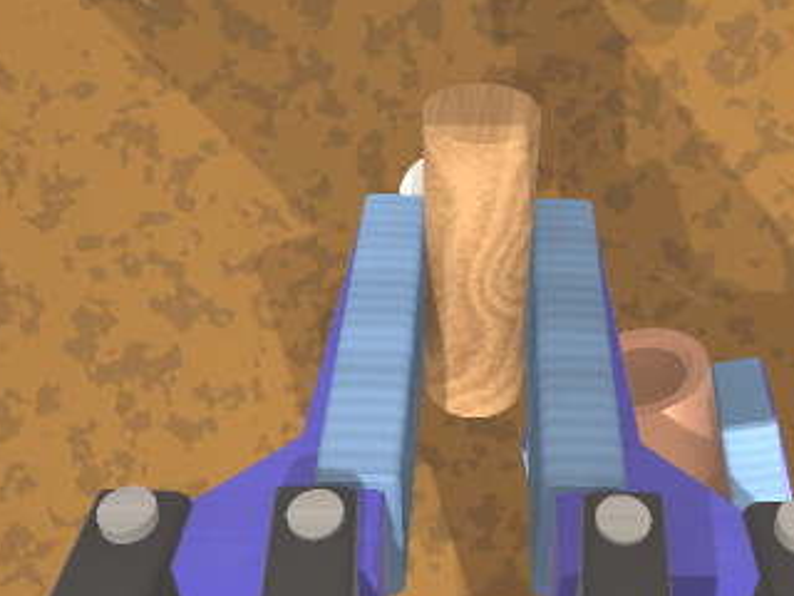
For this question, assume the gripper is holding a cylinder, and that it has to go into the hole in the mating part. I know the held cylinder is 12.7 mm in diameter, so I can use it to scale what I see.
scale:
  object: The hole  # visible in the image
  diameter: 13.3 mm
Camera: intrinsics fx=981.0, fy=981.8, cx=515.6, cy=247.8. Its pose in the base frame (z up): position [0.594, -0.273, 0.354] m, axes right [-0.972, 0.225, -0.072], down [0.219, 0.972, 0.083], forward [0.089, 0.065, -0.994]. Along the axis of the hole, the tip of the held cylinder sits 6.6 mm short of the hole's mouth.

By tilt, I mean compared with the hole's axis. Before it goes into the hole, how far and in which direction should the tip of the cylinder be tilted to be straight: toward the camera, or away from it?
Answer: 12° toward the camera

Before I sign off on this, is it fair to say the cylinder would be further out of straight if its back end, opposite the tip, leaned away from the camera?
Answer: No

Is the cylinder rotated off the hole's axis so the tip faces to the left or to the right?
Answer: Left

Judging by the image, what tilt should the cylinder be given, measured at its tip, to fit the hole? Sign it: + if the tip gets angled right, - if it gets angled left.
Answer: 15°

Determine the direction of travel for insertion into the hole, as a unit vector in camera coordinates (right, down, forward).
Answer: [0.23, 0.85, 0.48]

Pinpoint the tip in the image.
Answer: (474, 381)

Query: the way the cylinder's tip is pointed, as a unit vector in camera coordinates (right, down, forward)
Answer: [-0.05, 0.78, 0.63]

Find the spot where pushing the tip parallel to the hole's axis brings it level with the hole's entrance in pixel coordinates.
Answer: (486, 419)

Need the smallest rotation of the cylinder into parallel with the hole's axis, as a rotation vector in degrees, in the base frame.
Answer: [10, 7, 14]

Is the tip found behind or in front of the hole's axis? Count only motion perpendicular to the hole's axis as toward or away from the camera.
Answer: In front

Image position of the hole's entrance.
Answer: (637, 369)

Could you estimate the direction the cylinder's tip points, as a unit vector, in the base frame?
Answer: [0.27, 0.79, -0.55]

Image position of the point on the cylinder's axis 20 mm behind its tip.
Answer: (477, 266)

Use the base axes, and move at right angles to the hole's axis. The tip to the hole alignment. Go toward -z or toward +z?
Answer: -z

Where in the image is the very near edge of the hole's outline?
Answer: (649, 398)

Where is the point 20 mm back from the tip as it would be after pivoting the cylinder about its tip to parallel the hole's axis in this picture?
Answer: (432, 255)
